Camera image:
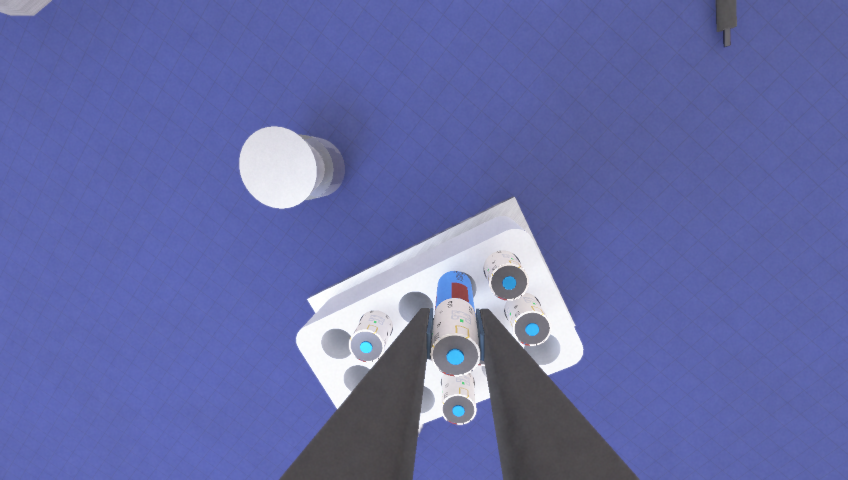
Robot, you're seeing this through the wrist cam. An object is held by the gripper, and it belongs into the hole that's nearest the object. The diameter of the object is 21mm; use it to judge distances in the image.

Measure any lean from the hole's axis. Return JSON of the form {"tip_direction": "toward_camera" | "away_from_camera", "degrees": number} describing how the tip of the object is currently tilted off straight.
{"tip_direction": "toward_camera", "degrees": 4}
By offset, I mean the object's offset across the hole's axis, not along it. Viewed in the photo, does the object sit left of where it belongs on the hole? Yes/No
Yes
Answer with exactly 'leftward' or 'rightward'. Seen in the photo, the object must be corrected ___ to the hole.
rightward
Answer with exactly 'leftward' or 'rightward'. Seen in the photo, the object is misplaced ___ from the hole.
leftward
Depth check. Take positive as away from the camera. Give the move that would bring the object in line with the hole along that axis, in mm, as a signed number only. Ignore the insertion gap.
+2
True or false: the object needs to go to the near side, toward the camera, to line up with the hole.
False
